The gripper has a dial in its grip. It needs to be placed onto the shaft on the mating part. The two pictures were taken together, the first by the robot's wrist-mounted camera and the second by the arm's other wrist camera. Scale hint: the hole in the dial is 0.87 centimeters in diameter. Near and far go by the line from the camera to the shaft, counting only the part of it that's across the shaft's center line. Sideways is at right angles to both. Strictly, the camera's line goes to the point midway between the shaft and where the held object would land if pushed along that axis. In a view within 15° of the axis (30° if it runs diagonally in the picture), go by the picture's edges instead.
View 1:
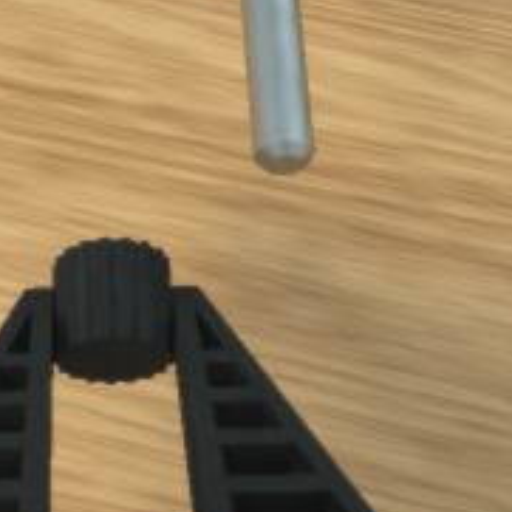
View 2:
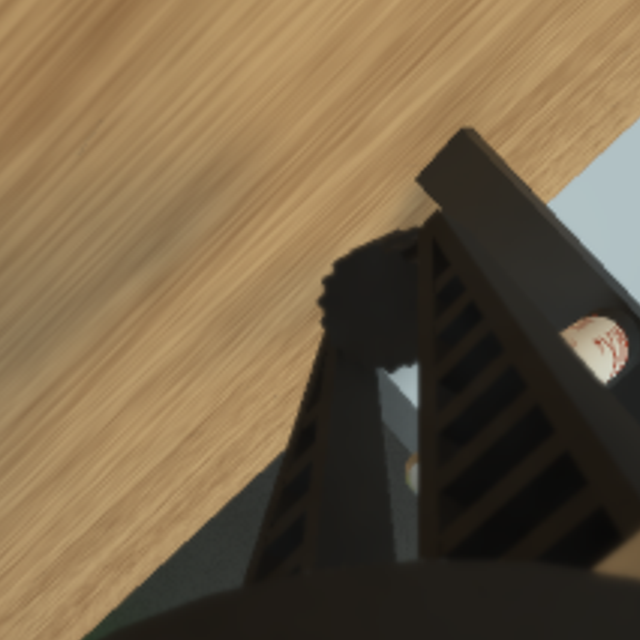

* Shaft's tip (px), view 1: [284, 165]
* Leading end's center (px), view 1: [111, 265]
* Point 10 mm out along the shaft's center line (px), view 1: [290, 232]
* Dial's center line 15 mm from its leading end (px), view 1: [114, 356]
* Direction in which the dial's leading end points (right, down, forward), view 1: [-0.02, -0.91, 0.42]
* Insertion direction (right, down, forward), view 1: [-0.02, -0.93, 0.36]
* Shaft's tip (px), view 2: [425, 478]
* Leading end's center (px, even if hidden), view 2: [418, 286]
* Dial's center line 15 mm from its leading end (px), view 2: [379, 309]
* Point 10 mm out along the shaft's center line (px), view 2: [399, 498]
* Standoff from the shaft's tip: 5.0 mm
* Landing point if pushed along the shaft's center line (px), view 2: [432, 280]
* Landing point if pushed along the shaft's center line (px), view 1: [110, 235]
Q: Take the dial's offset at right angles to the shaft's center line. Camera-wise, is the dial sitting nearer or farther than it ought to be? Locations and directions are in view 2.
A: nearer
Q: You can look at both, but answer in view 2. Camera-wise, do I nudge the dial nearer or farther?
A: farther
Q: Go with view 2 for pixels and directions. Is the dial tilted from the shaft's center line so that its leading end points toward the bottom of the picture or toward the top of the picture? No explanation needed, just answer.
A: Up
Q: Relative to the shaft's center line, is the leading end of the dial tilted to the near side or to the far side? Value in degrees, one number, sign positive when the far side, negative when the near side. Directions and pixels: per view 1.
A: 4
